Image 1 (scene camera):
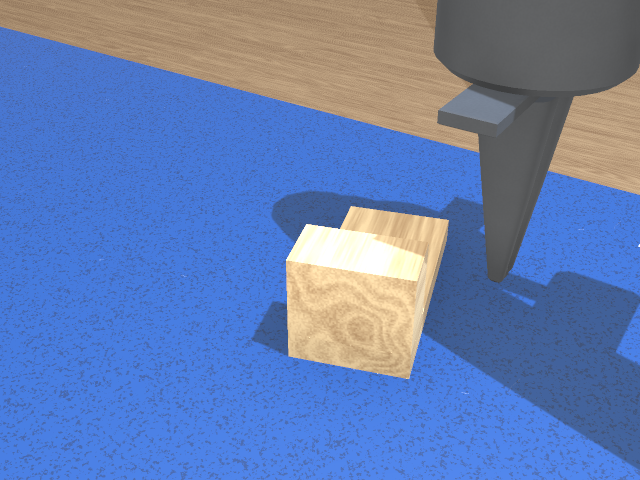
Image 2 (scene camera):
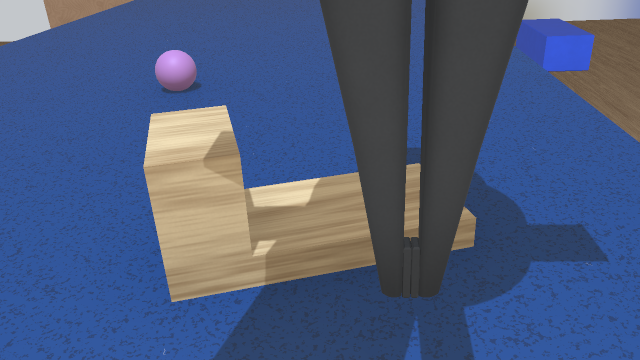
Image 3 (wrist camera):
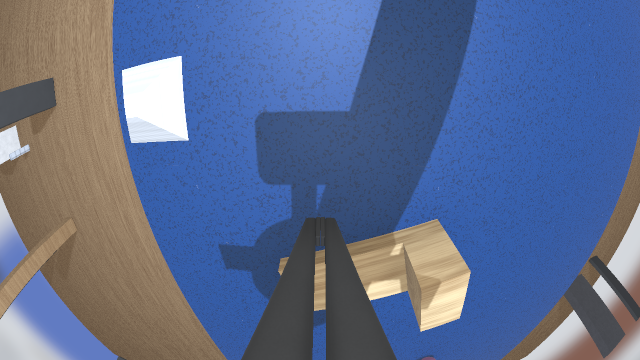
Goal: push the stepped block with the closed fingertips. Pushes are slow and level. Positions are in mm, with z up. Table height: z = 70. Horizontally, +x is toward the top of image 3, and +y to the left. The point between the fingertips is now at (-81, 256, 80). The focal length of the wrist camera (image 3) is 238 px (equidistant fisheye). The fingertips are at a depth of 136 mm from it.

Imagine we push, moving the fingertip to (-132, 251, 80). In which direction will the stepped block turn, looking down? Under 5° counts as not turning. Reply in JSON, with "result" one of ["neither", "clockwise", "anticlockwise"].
{"result": "anticlockwise"}

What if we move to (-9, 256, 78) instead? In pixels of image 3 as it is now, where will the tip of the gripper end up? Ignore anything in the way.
(320, 89)

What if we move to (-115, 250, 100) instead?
(330, 285)

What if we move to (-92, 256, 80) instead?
(320, 236)

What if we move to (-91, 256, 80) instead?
(320, 234)
